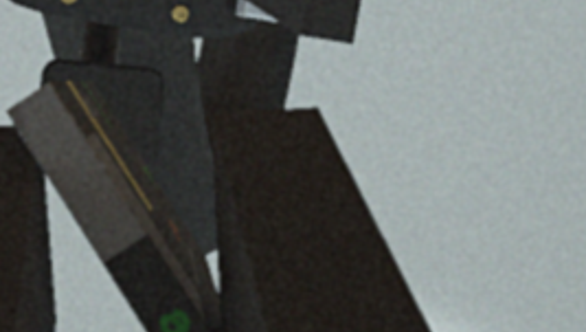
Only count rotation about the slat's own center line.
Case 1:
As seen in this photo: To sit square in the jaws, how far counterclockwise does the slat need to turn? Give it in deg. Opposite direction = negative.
-30.0

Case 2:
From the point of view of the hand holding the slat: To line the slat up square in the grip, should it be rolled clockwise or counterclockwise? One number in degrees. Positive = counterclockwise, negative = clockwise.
-30.0

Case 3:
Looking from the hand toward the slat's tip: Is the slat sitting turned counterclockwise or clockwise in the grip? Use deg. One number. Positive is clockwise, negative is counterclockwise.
-30.0

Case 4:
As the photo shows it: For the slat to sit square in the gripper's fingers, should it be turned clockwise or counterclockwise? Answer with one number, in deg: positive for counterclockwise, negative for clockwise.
-30.0
